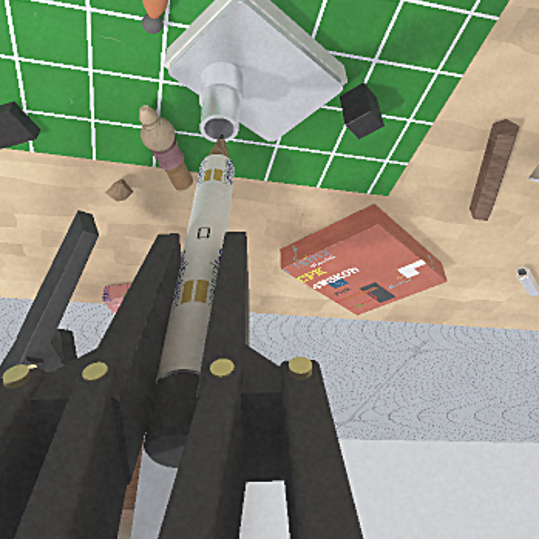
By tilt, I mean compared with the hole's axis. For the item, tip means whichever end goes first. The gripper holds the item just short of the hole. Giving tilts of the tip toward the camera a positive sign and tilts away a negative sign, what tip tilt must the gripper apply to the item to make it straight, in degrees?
+17°
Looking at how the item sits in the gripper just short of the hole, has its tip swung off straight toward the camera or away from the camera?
Its tip has swung 17° away from the camera.
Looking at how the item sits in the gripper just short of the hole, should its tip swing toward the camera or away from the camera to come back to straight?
Its tip should swing 17° toward the camera.
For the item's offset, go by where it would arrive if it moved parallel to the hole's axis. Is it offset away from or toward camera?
Toward
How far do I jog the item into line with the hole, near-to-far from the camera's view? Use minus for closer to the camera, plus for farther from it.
+2.0 mm
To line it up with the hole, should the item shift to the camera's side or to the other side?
the other side
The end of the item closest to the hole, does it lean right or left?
It leans right.
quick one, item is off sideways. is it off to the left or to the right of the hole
to the right
